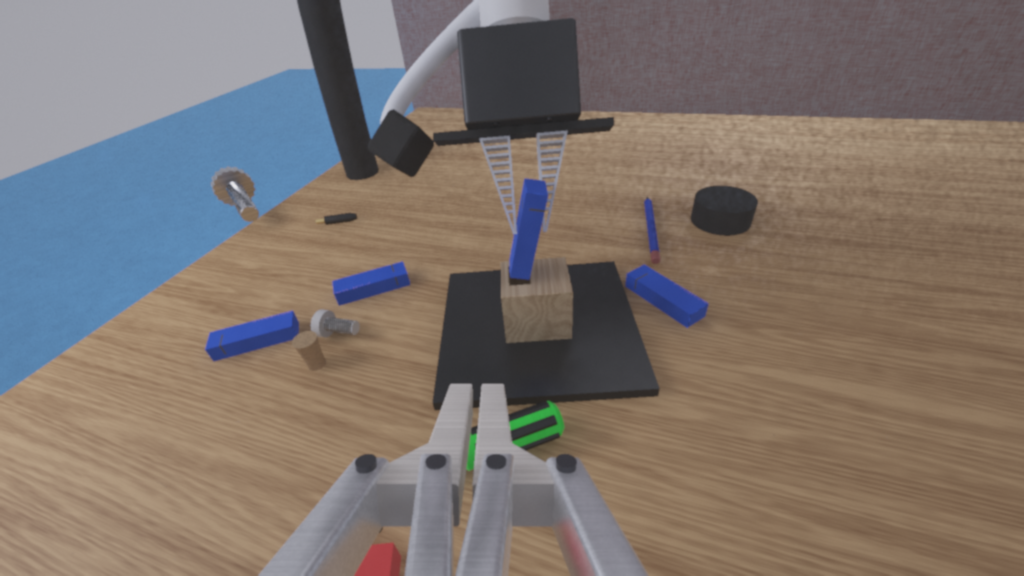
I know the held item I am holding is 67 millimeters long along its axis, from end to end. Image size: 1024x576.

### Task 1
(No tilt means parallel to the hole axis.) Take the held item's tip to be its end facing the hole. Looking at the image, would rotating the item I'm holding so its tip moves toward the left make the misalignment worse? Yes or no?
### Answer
Yes

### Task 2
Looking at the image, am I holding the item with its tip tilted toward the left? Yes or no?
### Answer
Yes

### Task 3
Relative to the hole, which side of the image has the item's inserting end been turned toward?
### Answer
Left
